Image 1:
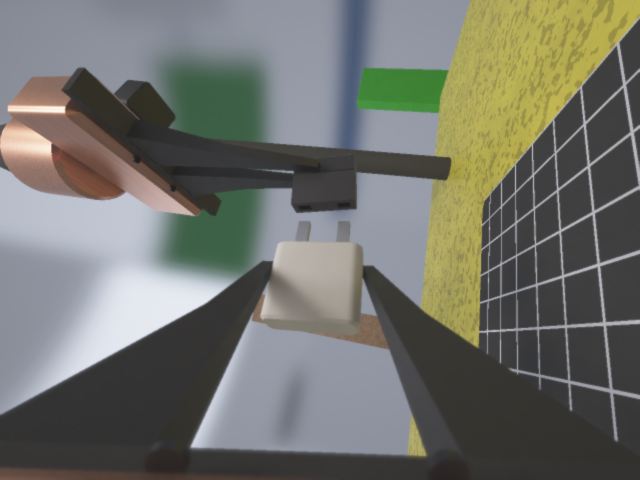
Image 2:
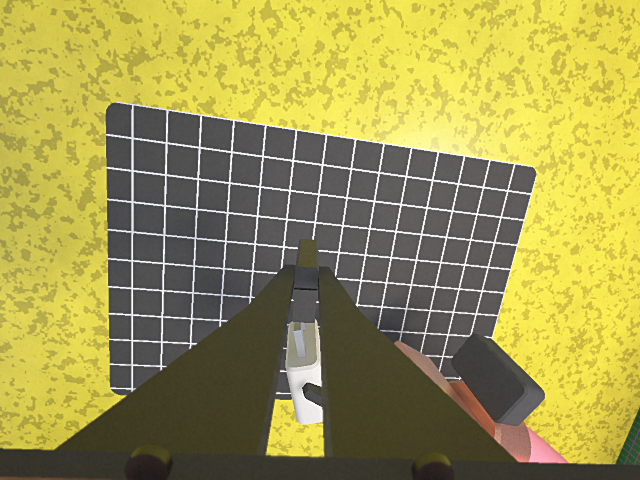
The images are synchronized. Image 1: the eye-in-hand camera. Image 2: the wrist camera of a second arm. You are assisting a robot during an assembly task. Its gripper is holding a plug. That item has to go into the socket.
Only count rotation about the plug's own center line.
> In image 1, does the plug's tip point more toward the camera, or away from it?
away
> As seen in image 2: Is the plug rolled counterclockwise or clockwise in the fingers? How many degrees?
11 degrees clockwise
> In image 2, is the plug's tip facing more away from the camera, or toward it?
toward
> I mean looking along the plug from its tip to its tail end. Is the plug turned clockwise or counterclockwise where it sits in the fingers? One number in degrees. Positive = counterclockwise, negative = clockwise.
-11
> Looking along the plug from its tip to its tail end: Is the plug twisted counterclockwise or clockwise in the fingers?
clockwise
